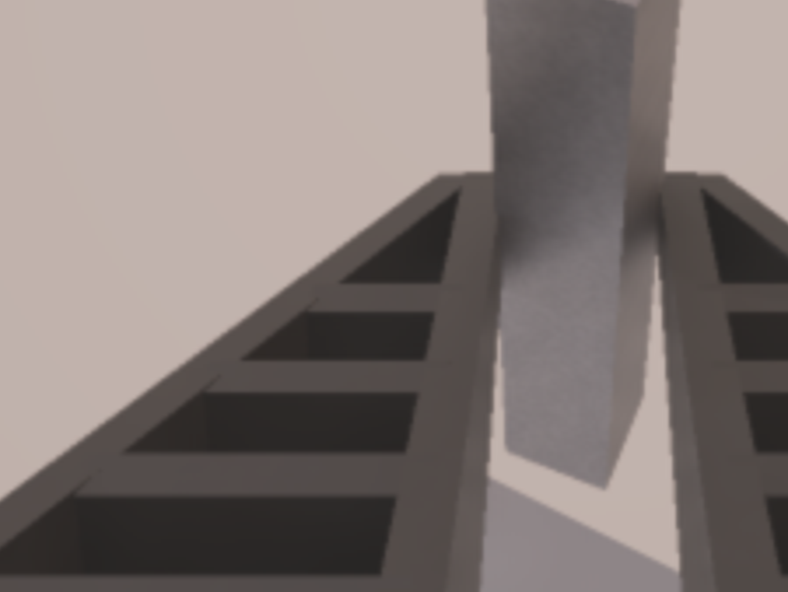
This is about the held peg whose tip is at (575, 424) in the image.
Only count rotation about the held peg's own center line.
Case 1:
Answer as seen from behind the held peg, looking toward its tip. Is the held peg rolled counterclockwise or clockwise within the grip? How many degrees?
22° clockwise

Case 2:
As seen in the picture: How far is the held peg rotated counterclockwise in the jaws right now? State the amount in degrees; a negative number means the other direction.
-22

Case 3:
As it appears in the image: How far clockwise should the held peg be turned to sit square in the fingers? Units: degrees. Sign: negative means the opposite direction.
-22

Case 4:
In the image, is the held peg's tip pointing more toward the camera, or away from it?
Away
